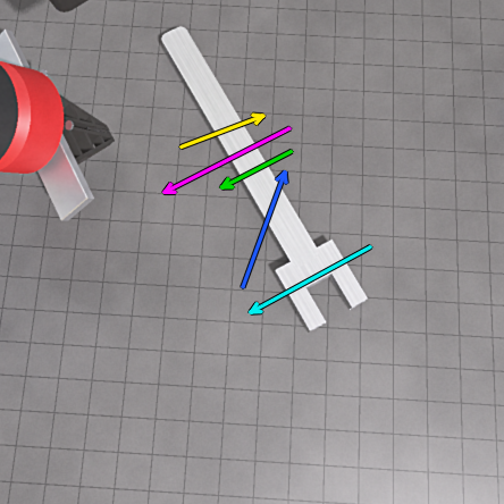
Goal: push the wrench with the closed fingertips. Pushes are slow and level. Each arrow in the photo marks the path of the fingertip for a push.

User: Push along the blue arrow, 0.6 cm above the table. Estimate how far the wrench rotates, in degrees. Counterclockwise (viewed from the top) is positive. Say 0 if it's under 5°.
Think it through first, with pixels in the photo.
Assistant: The push goes from [242, 286] to [284, 172].
In the photo, it goes mostly up.
The center of mass is at [257, 180].
The push's line passes right of the center of mass.
Pushing up, right of the center of mass, turns it counterclockwise.
Answer: 11
